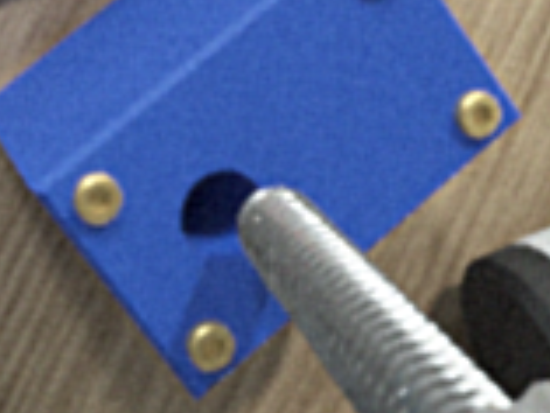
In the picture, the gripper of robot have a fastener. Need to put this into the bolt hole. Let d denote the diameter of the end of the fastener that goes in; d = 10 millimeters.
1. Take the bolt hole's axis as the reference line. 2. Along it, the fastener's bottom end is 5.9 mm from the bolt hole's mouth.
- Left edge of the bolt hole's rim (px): (179, 218)
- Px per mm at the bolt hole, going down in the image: 8.1
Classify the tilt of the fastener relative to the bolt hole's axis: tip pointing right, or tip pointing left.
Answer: Right
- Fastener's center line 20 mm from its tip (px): (339, 300)
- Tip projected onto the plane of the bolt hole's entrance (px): (256, 210)
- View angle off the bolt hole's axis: 28.8 degrees
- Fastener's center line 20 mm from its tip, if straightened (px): (366, 298)
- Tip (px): (277, 226)
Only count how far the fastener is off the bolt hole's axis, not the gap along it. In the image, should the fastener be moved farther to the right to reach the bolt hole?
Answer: No
